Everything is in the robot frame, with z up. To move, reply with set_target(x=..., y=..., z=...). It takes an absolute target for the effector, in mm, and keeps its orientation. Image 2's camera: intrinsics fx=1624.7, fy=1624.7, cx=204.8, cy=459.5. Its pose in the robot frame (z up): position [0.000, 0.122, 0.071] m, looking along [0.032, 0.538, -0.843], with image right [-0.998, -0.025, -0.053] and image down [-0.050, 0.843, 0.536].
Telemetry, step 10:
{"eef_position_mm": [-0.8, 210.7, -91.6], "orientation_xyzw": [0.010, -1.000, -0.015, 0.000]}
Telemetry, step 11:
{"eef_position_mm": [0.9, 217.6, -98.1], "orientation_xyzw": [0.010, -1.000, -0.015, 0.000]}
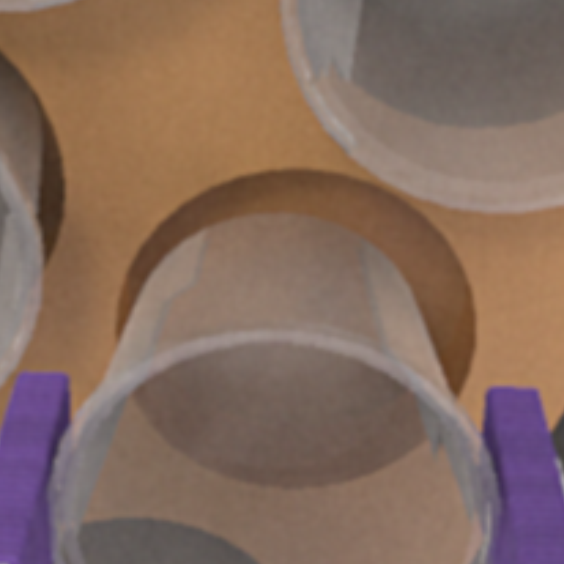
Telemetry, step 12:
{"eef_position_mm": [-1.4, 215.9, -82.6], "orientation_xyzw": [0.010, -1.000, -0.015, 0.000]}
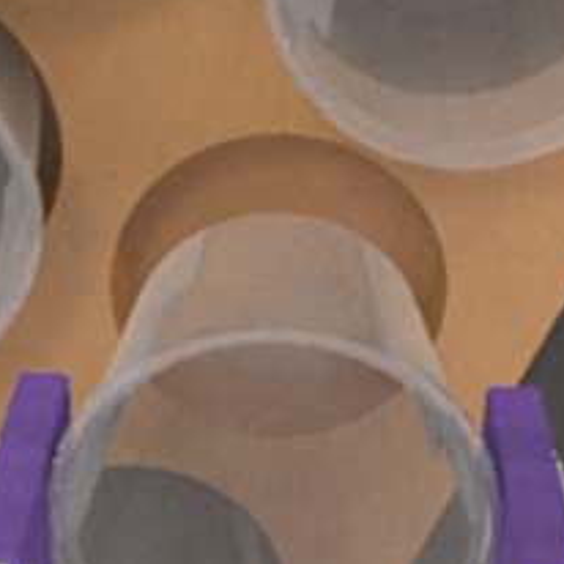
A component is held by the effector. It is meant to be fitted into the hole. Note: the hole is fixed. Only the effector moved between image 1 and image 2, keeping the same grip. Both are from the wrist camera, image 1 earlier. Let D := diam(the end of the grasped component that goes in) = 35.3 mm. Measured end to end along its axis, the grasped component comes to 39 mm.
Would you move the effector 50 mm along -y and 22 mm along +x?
set_target(x=20.6, y=165.9, z=-82.6)

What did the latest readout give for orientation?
[0.010, -1.000, -0.015, 0.000]

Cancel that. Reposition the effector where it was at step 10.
set_target(x=-0.8, y=210.7, z=-91.6)
